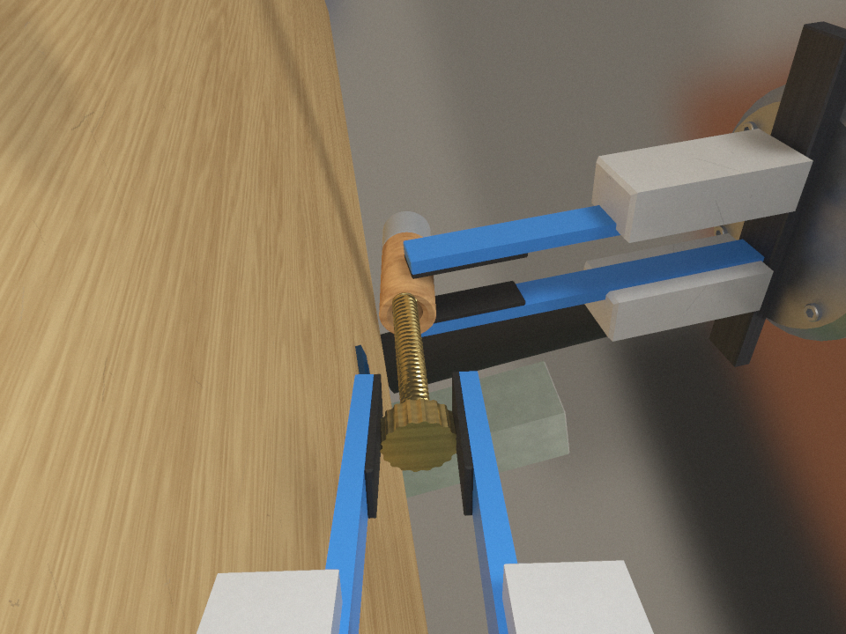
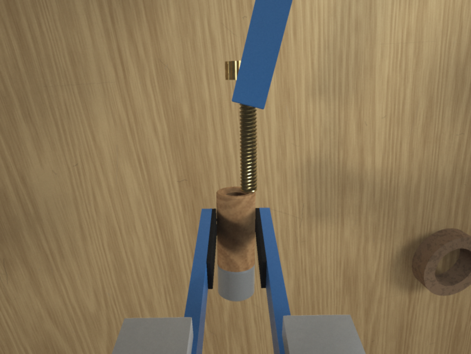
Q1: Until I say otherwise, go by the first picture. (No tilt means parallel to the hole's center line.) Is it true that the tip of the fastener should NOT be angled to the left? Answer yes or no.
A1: yes
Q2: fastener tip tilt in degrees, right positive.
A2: -4
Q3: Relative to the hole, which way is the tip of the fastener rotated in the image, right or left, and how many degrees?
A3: Left, 4 degrees
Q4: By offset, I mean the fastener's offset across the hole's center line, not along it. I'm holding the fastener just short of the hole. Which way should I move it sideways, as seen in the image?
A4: Right.
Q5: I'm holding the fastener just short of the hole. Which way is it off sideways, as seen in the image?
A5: Left.
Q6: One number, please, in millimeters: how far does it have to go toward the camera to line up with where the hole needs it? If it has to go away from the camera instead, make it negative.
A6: -5 mm
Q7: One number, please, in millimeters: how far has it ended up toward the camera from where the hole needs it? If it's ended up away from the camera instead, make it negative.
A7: +5 mm
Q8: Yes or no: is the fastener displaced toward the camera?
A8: Yes
